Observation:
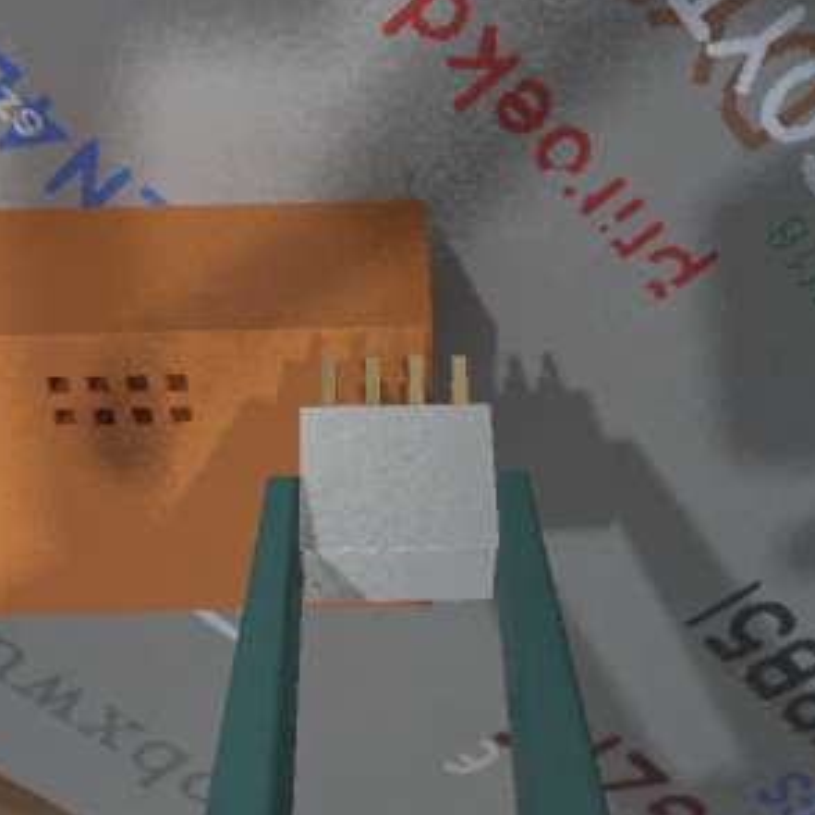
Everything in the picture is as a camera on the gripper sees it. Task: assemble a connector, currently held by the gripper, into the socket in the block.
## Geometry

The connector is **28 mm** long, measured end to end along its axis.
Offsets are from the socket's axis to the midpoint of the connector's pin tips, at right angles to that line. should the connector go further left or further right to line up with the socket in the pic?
further left

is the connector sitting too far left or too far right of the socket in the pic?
too far right

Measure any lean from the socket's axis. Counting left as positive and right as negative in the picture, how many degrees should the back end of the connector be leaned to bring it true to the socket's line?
3°

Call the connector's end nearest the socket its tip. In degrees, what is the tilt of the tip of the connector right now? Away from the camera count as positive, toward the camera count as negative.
-16°

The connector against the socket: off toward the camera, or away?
toward the camera
